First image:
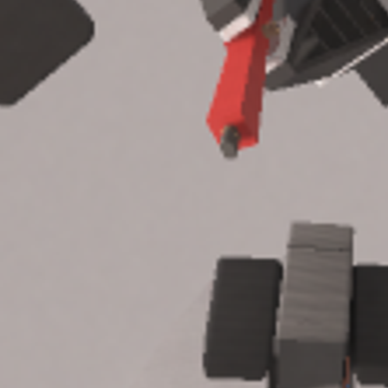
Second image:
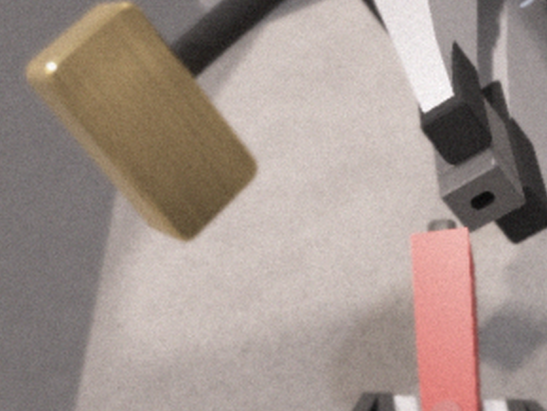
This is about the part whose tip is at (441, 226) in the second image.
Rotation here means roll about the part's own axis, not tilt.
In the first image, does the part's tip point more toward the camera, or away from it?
Toward
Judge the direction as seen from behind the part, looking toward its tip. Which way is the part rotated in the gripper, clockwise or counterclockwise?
Counterclockwise
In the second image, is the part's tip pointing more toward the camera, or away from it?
Away
